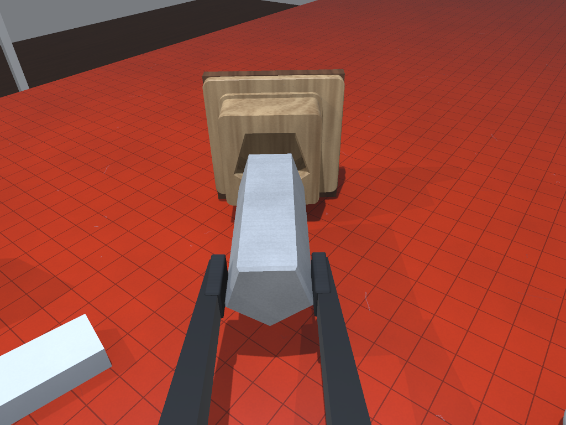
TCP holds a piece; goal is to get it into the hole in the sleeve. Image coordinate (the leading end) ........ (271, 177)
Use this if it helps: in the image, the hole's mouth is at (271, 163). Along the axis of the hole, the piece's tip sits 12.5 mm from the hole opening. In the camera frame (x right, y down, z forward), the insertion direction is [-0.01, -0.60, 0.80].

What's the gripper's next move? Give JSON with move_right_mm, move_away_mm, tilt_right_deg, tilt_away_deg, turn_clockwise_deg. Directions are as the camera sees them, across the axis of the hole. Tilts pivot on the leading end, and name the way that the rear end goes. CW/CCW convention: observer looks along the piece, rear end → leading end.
{"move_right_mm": -0.1, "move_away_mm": -1.2, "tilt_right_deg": 0, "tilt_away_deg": 0, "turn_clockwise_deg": 0}

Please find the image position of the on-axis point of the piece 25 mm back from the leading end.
(270, 206)

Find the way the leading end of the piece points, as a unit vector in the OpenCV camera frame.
[-0.01, -0.60, 0.80]

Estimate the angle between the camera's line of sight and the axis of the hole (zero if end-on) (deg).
30

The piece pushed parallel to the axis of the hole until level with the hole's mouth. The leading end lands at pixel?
(271, 165)
